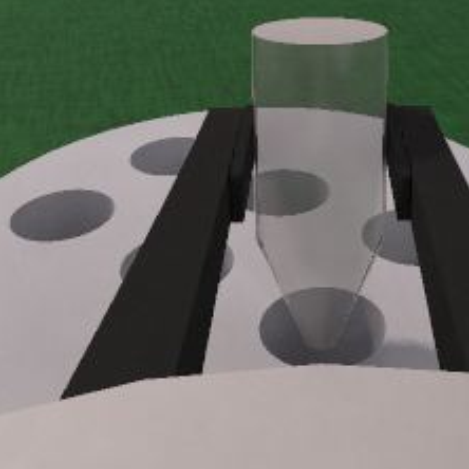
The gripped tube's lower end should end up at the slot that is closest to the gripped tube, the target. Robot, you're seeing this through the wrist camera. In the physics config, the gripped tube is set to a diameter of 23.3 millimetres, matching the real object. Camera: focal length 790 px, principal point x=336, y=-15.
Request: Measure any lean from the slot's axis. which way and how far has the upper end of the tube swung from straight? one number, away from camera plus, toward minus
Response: +6°
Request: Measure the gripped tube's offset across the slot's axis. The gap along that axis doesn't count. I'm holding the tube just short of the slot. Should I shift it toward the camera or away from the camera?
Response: I should shift it away from the camera.
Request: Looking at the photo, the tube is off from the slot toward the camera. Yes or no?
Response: Yes
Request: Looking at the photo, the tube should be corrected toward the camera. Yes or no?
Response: No
